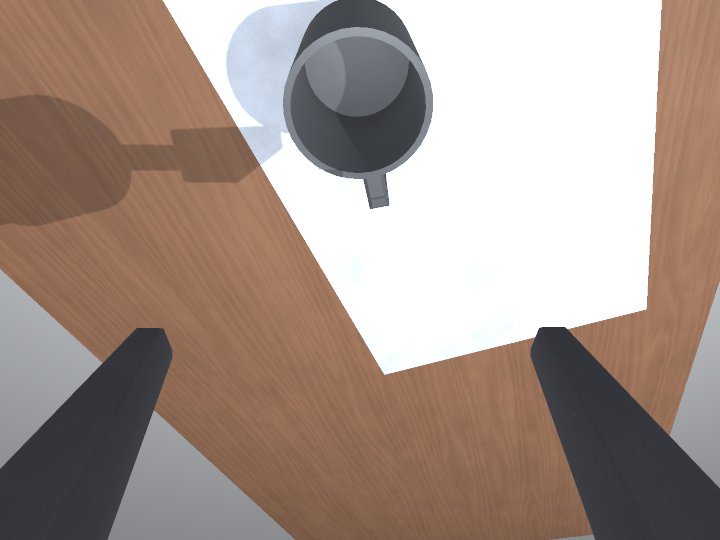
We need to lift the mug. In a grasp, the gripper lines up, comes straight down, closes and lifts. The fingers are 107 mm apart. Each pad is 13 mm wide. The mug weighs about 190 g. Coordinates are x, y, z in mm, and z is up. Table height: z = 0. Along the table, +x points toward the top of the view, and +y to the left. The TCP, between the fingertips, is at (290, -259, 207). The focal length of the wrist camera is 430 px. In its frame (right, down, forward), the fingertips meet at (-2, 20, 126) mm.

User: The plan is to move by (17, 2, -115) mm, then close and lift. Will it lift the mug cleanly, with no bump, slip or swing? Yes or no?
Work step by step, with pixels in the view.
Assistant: Open fingertips: (235, 129) and (461, 130)
Their height above the table: 92 mm
Way in: clear.
Between the pads: nothing. They close 8 mm short of it.
Answer: No
